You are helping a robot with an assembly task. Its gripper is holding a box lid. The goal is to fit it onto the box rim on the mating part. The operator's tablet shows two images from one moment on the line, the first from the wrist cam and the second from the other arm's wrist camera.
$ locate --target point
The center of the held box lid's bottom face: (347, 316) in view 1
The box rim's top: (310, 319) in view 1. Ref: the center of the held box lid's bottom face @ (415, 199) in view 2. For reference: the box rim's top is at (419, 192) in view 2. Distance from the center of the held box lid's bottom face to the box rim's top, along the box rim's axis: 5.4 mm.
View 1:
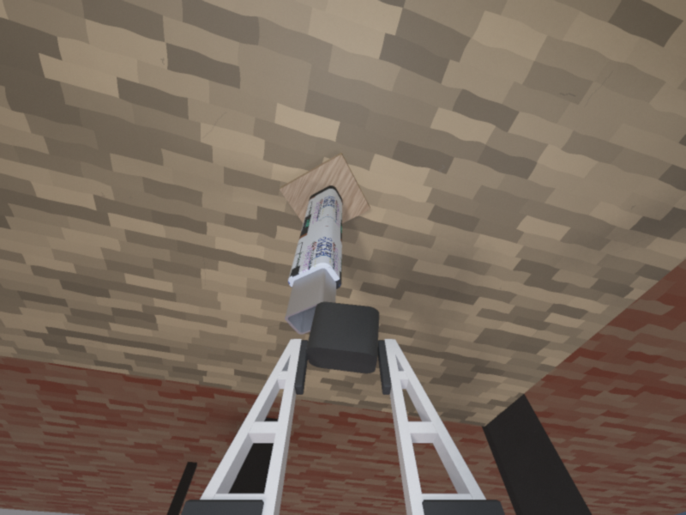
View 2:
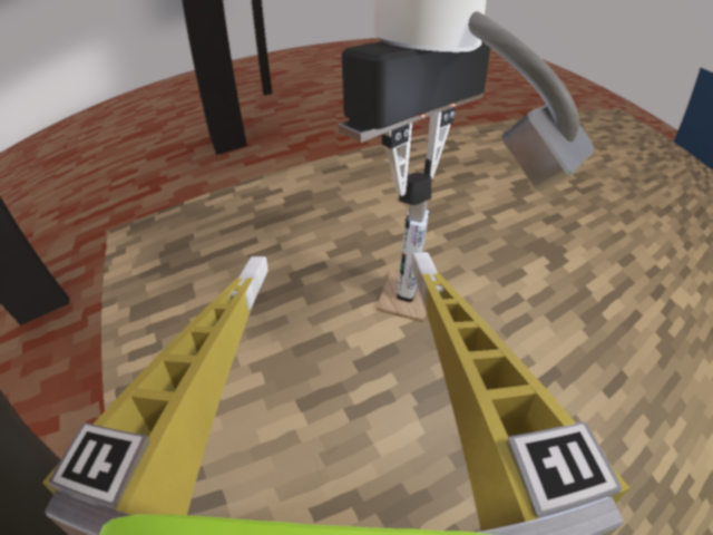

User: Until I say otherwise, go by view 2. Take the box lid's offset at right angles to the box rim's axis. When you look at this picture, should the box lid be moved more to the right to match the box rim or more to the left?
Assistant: right
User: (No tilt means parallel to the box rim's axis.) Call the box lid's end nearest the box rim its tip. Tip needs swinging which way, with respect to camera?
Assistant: Away from the camera.
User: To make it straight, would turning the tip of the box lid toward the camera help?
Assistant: No
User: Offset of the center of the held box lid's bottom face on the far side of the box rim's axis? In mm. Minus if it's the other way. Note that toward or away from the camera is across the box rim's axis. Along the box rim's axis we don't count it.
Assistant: -17.2
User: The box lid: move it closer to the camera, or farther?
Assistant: Farther
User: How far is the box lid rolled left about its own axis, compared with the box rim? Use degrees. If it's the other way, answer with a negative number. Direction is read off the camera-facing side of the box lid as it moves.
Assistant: +29
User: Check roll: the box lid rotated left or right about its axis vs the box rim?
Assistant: left
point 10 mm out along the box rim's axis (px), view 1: (307, 338)
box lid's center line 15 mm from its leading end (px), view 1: (342, 353)
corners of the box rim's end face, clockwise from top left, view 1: (282, 317), (321, 302), (336, 321), (299, 335)
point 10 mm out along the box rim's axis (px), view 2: (421, 182)
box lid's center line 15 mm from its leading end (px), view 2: (415, 180)
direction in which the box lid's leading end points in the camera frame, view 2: [0.07, 0.85, 0.53]
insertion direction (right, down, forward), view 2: [0.01, 0.68, 0.73]
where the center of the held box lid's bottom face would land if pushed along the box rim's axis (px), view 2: (414, 204)
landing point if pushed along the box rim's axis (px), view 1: (347, 306)
